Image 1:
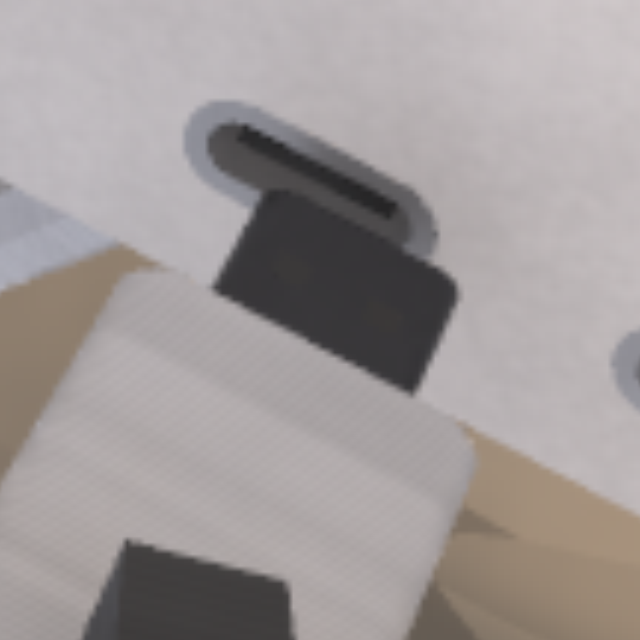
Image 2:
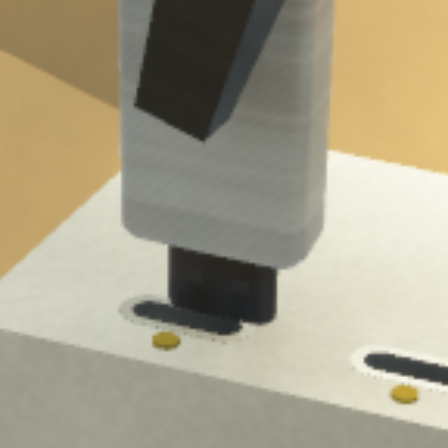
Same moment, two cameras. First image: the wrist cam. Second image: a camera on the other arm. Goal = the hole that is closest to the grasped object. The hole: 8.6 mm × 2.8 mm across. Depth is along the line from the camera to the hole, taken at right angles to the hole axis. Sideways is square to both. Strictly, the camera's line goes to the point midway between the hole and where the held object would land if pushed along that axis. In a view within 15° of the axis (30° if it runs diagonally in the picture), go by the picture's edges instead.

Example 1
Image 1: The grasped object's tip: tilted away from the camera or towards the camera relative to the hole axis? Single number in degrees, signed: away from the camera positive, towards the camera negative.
-9

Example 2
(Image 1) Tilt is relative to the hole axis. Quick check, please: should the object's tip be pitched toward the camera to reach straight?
No
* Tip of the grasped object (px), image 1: (360, 245)
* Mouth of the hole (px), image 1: (309, 187)
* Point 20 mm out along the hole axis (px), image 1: (94, 580)
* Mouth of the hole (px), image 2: (187, 318)
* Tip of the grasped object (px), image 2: (222, 309)
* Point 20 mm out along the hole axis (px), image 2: (203, 69)
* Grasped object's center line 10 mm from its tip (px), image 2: (224, 195)
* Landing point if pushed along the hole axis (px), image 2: (221, 326)
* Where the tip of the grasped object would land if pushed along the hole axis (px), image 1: (373, 220)
